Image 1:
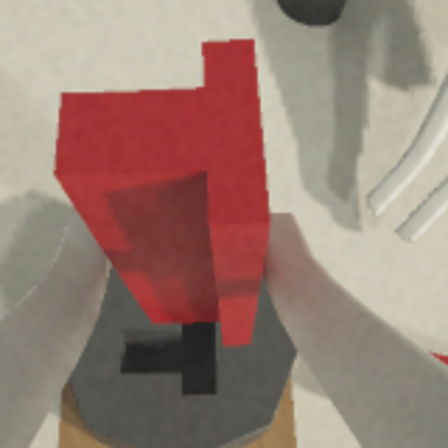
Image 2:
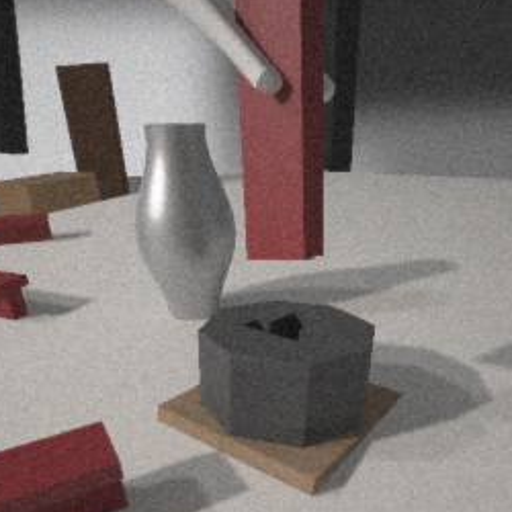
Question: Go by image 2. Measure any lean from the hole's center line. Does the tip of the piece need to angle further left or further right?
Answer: Further left
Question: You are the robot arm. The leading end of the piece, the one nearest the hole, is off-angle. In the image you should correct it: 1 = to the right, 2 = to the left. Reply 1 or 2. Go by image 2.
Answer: 2
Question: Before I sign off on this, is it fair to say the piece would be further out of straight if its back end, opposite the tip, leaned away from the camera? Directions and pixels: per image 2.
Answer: Yes
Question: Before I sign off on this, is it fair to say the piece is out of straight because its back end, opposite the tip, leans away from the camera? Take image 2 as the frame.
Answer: Yes
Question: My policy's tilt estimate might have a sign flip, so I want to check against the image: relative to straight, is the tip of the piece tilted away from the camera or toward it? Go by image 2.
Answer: The tip is tilted toward the camera.
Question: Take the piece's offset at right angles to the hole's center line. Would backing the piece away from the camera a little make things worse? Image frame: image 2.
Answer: No
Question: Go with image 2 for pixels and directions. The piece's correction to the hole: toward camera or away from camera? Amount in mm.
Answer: Away from camera, 8.9 mm.
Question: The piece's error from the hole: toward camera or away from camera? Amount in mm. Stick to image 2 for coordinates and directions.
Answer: Toward camera, 8.9 mm.
